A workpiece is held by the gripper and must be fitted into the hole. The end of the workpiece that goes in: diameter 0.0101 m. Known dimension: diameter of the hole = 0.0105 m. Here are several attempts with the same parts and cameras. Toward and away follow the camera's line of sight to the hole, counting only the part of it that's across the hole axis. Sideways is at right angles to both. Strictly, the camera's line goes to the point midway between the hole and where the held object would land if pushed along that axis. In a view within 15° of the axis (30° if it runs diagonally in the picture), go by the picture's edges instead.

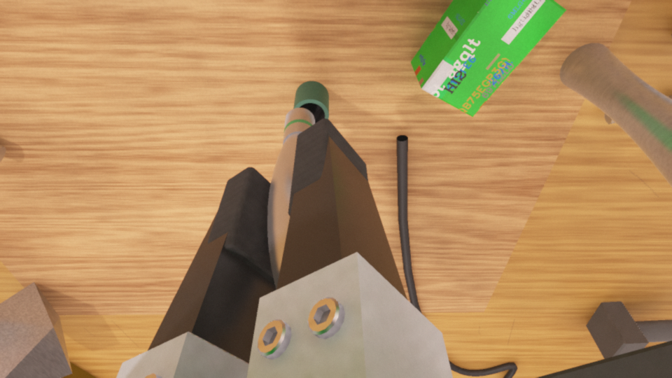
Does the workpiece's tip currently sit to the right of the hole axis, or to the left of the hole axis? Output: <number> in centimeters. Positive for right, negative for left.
-0.4

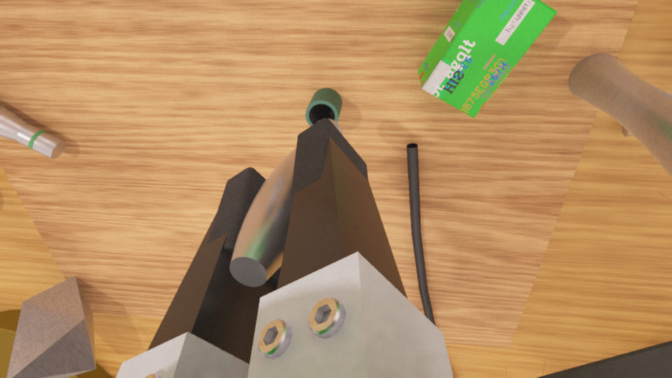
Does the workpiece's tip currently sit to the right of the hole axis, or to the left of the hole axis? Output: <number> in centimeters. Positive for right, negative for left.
+0.4

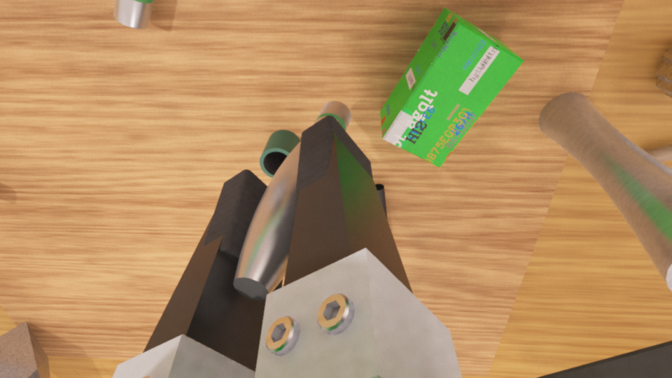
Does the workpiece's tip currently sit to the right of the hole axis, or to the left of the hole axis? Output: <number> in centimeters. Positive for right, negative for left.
+1.5

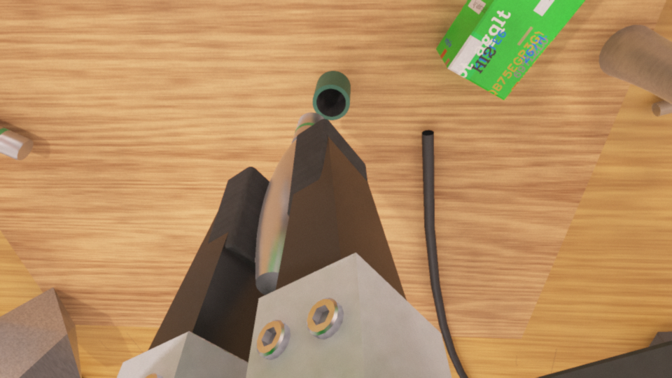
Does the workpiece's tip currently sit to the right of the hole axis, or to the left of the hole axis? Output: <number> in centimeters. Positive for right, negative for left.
-0.5

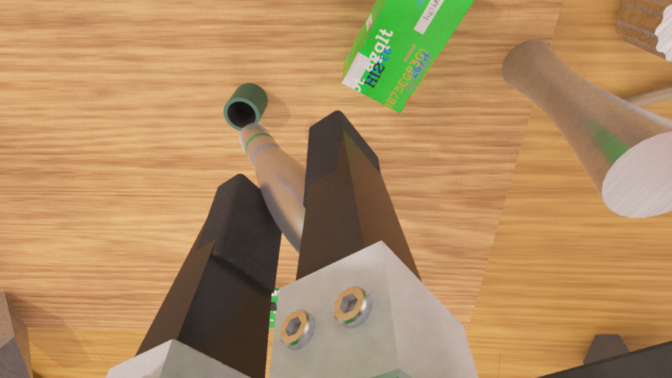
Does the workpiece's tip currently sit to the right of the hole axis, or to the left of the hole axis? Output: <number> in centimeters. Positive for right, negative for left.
+0.7

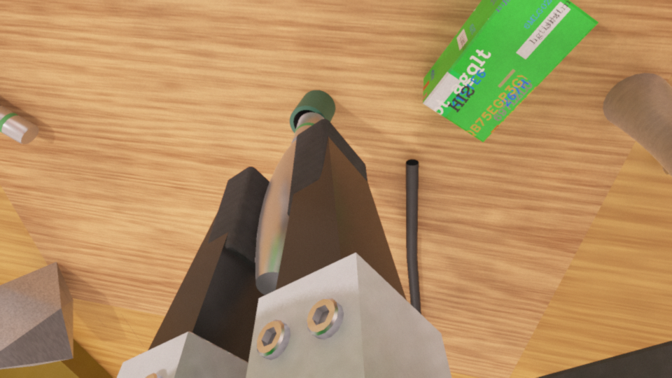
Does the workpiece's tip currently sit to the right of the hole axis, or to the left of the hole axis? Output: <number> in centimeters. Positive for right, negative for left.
+0.2

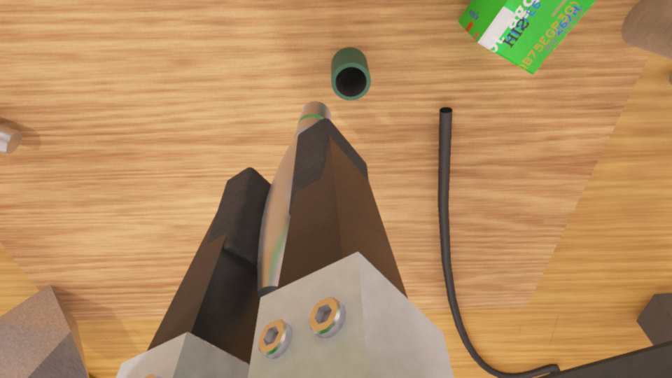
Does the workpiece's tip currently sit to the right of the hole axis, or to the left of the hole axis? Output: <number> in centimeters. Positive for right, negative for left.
-1.2
